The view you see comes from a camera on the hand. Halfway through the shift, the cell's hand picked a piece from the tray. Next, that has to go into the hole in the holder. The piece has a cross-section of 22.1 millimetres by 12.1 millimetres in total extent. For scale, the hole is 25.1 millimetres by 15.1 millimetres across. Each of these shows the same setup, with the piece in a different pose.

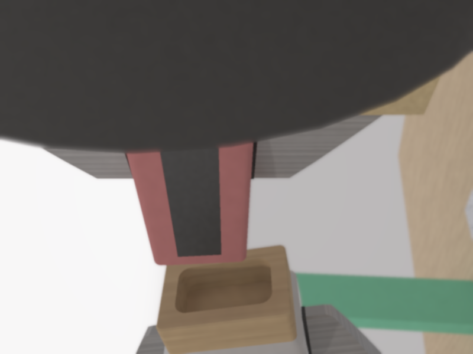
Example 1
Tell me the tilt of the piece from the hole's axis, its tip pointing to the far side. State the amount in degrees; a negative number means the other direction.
18
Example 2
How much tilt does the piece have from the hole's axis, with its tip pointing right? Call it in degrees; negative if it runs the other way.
-7
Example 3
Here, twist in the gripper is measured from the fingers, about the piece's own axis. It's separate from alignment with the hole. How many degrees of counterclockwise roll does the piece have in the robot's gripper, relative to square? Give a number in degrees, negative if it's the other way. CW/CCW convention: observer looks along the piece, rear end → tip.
3
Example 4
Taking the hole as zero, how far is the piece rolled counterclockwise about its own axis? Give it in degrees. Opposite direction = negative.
3
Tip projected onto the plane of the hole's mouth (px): (213, 281)

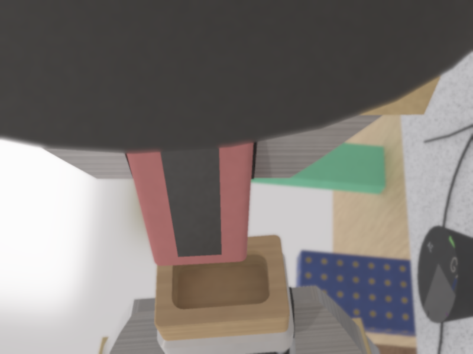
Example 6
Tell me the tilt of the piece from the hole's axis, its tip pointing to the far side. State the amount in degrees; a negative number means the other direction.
-2
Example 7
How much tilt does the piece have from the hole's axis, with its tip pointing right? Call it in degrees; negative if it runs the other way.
-4
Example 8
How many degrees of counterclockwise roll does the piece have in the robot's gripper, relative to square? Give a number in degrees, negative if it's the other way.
3
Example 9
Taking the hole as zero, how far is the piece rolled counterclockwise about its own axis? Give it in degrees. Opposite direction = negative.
1
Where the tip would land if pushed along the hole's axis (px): (205, 264)
